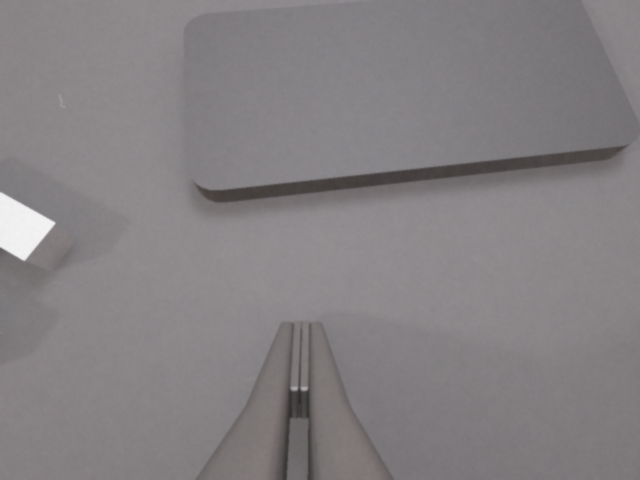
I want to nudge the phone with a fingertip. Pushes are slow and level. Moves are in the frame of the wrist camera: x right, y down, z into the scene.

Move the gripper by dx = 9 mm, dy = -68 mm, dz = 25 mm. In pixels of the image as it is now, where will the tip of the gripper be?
[328, 128]

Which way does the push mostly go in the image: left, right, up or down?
up

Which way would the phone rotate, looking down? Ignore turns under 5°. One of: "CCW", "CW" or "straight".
CW
